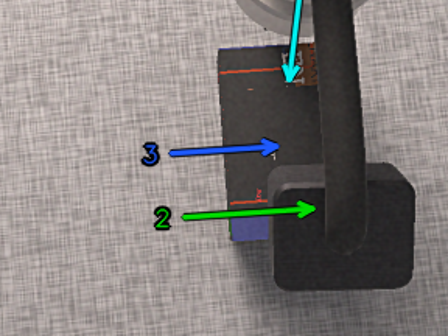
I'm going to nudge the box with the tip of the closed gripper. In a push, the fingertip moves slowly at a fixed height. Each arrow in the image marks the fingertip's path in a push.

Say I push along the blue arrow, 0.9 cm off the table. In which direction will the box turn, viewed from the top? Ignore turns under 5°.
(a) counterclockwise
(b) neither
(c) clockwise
b
